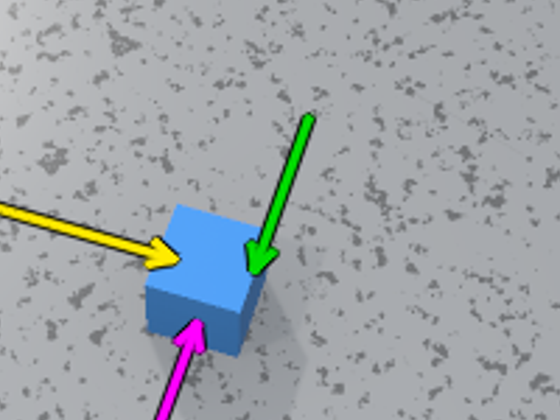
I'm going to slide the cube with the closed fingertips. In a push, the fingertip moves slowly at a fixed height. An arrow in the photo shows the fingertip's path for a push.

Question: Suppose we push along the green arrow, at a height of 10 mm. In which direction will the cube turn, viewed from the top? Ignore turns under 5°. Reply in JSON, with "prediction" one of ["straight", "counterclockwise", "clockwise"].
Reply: {"prediction": "clockwise"}

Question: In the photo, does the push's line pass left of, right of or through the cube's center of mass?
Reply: Right of it

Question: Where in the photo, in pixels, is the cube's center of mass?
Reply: (207, 281)

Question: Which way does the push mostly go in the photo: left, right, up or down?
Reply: down

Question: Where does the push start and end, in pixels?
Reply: From (308, 118) to (254, 269)
